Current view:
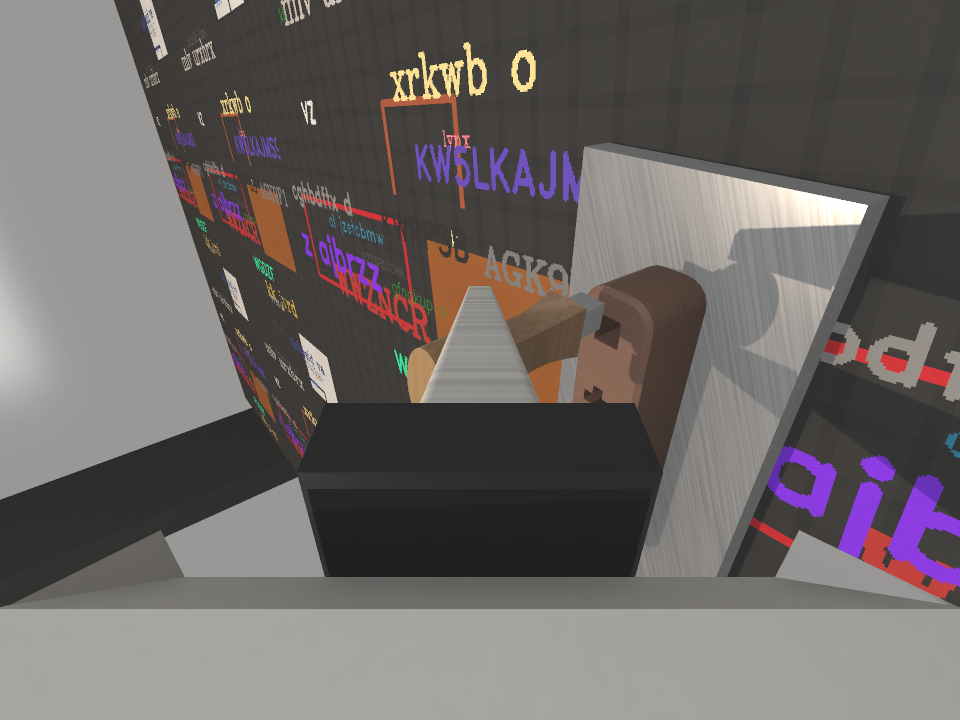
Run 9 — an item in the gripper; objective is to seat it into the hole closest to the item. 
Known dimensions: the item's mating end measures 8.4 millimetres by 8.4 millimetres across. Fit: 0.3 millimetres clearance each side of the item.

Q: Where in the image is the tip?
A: [591, 310]
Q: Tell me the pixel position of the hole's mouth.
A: [606, 331]
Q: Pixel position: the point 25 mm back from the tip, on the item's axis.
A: [531, 339]
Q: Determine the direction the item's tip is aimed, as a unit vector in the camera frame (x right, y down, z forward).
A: [0.74, -0.36, 0.56]
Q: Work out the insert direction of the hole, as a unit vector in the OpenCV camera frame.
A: [0.80, -0.33, 0.51]
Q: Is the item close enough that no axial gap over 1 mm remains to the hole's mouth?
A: No
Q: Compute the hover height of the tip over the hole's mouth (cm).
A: 0.57 cm
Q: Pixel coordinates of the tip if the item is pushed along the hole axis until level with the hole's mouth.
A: [604, 304]
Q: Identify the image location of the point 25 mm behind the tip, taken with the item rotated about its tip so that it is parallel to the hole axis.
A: [525, 336]
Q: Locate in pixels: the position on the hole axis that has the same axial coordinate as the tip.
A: [593, 337]
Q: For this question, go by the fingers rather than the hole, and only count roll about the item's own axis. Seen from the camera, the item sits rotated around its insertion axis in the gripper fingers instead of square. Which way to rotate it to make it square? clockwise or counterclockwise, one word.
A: counterclockwise
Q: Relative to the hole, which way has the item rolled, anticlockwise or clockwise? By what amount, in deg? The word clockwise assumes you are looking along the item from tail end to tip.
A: Clockwise, 4°
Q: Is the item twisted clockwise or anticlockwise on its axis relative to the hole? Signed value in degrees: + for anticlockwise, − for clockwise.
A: -4
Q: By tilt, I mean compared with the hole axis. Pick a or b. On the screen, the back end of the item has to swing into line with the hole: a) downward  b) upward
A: b
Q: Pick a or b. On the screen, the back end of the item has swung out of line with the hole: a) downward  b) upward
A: a
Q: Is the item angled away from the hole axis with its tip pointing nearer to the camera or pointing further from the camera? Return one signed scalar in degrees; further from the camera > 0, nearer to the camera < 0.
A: 4
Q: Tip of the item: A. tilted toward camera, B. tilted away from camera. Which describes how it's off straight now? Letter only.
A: B
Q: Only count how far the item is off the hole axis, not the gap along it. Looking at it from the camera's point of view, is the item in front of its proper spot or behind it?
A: front
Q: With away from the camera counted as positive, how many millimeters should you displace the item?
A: 3.4 mm
